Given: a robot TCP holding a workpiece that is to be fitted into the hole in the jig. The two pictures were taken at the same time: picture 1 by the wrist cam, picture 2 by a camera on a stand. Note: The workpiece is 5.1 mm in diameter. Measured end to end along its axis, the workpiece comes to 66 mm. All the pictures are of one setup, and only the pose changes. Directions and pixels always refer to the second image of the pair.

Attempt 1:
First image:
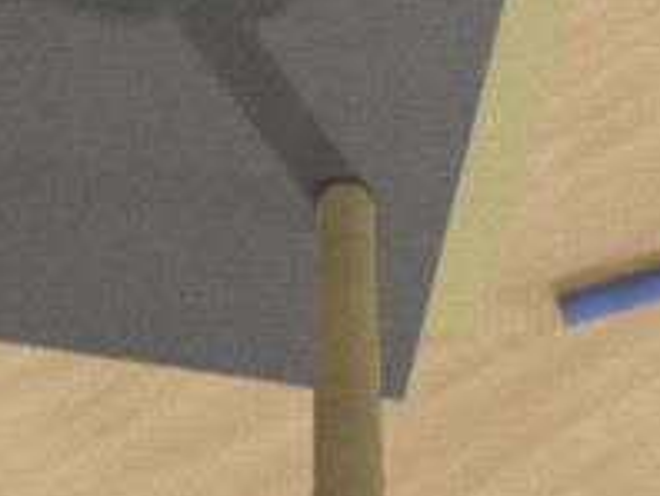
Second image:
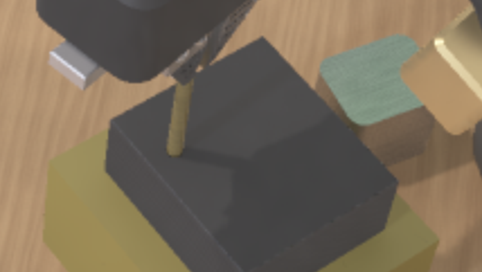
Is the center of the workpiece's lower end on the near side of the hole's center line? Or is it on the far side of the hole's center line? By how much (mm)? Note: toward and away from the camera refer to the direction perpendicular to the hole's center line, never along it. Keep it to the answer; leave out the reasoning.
0.0 mm
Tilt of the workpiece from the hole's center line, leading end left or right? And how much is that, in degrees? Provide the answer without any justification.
0 degrees
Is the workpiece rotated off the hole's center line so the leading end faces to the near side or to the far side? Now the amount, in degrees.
0 degrees
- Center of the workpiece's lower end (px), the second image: (174, 149)
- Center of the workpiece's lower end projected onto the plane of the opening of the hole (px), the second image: (174, 150)

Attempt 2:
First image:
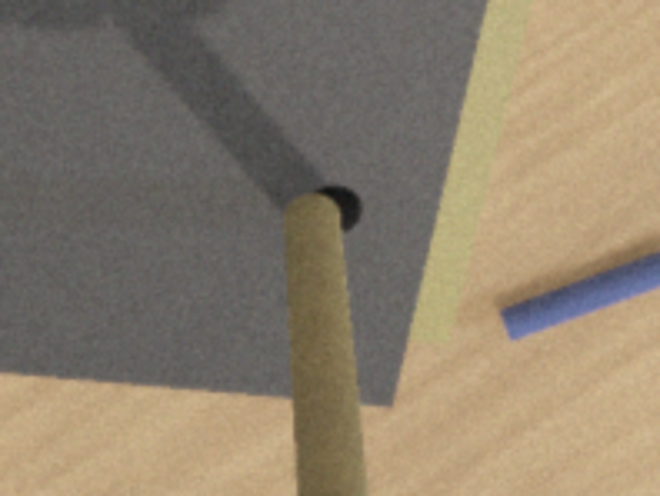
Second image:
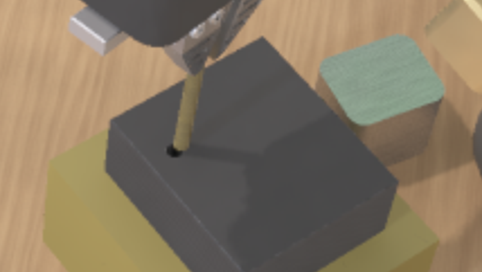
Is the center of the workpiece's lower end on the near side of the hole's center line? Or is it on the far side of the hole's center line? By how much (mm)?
Far side, 1.4 mm
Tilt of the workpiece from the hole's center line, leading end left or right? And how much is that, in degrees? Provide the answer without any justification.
Left, 1 degree
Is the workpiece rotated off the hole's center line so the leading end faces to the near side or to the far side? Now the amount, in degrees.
Near side, 2 degrees
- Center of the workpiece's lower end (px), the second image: (181, 144)
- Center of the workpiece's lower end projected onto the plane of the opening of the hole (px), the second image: (180, 148)

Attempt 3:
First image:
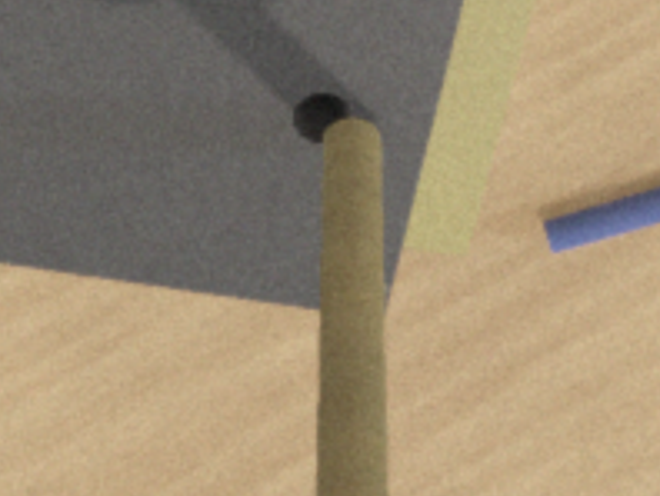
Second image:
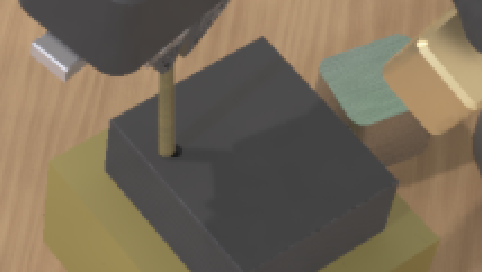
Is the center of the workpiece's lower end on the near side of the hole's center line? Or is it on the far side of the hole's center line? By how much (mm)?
Near side, 1.4 mm
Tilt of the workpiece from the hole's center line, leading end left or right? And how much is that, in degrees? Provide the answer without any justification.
Right, 5 degrees
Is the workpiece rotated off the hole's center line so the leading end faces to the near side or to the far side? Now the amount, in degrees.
Near side, 5 degrees
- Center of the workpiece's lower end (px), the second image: (166, 150)
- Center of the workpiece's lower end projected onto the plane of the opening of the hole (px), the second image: (165, 153)
